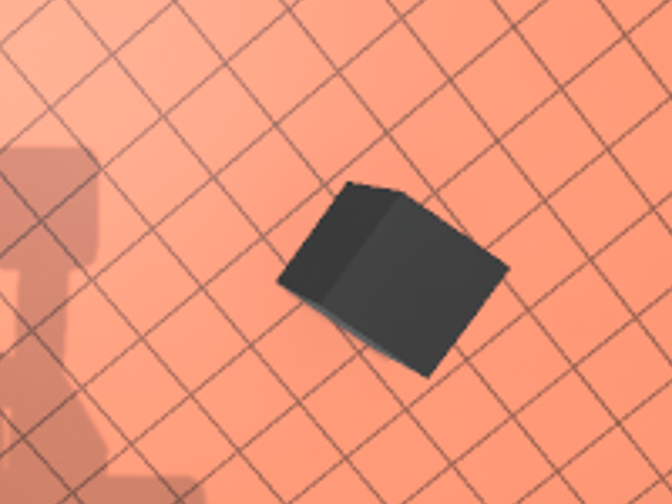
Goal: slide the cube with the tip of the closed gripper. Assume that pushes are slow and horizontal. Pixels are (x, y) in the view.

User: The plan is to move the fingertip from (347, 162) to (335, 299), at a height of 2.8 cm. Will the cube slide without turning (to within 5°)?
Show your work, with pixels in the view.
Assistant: In the view, it goes mostly down.
The center of mass is at (385, 275). Projected to the push's height, it's at (398, 280).
The push's line passes left of the center of mass.
Pushing down, left of the center of mass, turns it counterclockwise.
Answer: No
